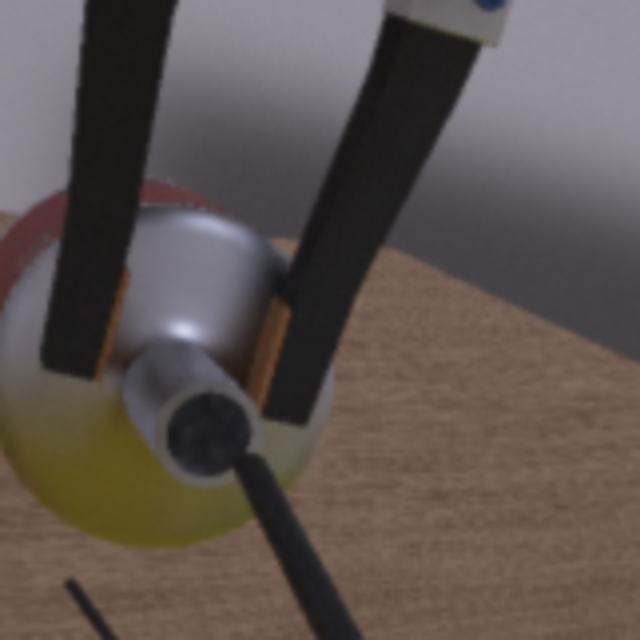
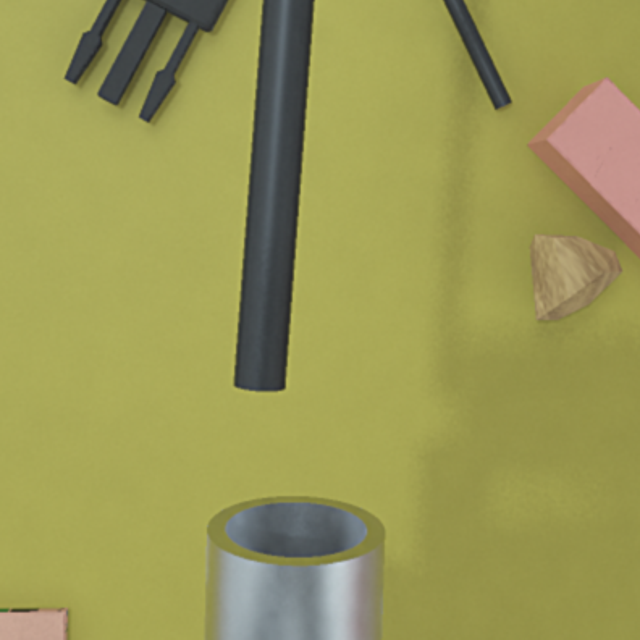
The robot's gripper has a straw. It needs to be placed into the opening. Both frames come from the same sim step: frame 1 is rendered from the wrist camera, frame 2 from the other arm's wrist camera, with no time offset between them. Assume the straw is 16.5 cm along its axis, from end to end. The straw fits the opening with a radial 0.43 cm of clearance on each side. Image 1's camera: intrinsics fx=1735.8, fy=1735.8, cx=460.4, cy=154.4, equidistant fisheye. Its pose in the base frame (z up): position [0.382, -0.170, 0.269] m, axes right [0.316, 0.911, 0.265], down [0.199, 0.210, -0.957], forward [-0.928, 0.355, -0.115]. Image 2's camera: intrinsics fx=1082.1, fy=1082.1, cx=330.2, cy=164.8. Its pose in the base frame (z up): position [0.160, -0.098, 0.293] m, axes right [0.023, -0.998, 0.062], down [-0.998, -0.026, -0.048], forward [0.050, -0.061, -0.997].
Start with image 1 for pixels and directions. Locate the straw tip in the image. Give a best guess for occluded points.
[251, 468]

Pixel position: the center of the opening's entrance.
[209, 434]

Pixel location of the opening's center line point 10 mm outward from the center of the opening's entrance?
[222, 451]

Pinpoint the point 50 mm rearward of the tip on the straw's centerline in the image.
[318, 599]

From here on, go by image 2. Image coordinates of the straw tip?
[259, 386]

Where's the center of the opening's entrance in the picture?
[296, 528]

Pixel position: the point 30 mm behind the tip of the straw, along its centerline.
[282, 82]

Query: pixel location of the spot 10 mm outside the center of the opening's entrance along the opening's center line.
[299, 427]

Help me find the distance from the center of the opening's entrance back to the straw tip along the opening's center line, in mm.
13.7 mm

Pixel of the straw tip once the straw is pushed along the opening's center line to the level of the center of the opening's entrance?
[255, 523]

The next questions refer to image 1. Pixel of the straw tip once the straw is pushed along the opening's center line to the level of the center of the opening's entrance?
[231, 445]

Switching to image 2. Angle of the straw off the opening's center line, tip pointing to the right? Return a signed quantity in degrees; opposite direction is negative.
-3

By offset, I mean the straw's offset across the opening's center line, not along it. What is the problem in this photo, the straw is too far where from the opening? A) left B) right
A

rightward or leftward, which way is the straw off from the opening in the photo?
leftward

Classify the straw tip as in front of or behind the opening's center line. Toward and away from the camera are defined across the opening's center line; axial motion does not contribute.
behind

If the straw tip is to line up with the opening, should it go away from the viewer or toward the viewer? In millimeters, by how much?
toward, 1.0 mm

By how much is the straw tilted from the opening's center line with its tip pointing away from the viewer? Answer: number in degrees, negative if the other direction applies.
-4

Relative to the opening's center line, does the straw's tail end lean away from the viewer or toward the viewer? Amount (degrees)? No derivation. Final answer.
away, 4°
